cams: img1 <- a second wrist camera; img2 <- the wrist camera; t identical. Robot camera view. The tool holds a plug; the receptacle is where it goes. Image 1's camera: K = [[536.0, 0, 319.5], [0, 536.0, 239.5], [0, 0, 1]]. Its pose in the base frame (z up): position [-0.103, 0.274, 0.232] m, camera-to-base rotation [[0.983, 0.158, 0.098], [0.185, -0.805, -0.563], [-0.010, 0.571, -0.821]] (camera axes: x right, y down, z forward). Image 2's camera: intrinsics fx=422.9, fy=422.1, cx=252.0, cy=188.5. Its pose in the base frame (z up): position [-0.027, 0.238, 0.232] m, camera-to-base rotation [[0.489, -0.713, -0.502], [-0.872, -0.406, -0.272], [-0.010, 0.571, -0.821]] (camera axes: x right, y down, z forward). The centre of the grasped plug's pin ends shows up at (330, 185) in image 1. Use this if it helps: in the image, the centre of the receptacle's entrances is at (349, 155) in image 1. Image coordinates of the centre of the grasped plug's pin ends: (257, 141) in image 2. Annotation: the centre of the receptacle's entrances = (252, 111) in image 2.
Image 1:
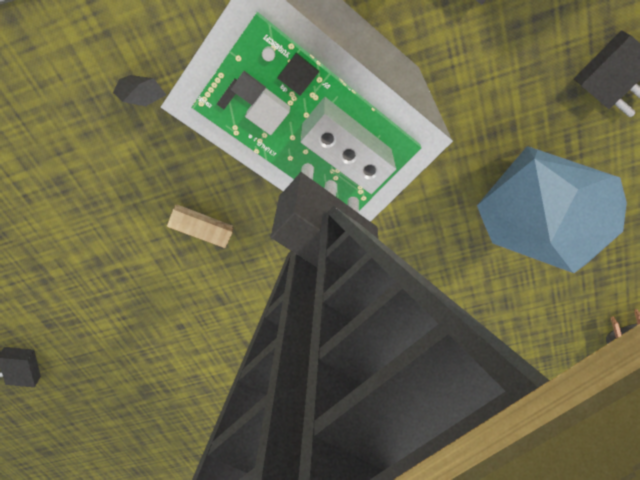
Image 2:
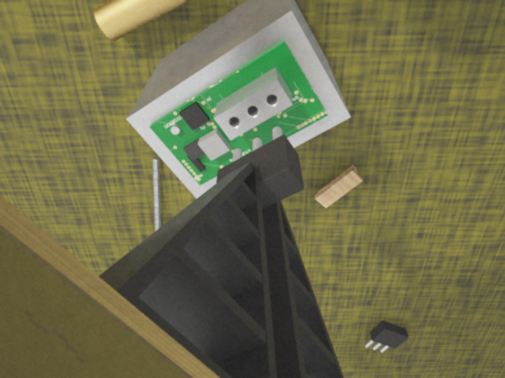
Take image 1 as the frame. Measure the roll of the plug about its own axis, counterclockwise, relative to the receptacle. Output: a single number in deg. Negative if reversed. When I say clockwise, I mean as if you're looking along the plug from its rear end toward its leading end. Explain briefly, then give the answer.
Across its leading end, its midline runs from (303, 165) to (356, 204)
Matched to the receptacle, that would run from (303, 165) to (356, 204)
So it's rolled about 0°
=> 0
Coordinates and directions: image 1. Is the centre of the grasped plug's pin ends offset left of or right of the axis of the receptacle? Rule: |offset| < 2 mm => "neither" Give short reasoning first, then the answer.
Leading end at (330, 185), receptacle at (349, 155)
Gap along the axis ≈ 11.3 mm
Pushed straight in, it lands at (330, 166)
Its miss has a component of 19.0 px left
Scale that way ≈ 3.46 px/mm
Offset = 19.0 / 3.46 = 5.5 mm
=> left
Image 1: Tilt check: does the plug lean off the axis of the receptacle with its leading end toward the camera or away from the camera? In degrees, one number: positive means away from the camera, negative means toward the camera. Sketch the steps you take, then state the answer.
If it were straight, the plug would be seen about 29° from end-on
It's seen about 31° from end-on
Its rear end leans 31 - 29 = 2° away from the camera, so its leading end points toward the camera
=> -2
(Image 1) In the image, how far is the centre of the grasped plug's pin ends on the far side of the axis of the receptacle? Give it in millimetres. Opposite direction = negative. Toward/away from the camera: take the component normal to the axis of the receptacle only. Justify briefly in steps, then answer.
Image 1: leading end at (330, 185), receptacle at (349, 155)
Image 2: leading end at (257, 141), receptacle at (252, 111)
Let g be the gap along the axis, d the offset away from image 1's camera, and s the offset to the right in image 1
s ≈ -5.5 mm
In image 1 it looks 7.6 mm out along the axis: 0.44 g + 0.9 d + 0.04 s = 7.6
In image 2 it looks 1.7 mm across the axis (right is positive): 0.97 d + 0.24 s = 1.7
Solving: g = 11.4 mm, d = 3.1 mm
=> 3.1
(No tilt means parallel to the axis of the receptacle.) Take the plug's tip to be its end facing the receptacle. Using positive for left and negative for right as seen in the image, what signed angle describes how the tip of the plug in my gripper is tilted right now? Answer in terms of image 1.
-2°
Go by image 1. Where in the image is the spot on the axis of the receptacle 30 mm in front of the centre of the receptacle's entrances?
(353, 210)
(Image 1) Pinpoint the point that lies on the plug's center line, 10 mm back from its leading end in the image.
(329, 205)
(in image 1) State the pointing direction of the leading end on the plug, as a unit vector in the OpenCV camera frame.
[0.05, -0.59, 0.81]
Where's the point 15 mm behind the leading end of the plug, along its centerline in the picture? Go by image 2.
(257, 166)
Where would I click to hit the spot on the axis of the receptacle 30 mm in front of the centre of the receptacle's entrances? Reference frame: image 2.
(251, 153)
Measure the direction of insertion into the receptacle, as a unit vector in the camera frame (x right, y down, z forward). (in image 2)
[0.01, -0.57, 0.82]
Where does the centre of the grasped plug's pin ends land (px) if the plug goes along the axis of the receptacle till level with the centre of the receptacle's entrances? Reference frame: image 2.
(257, 127)
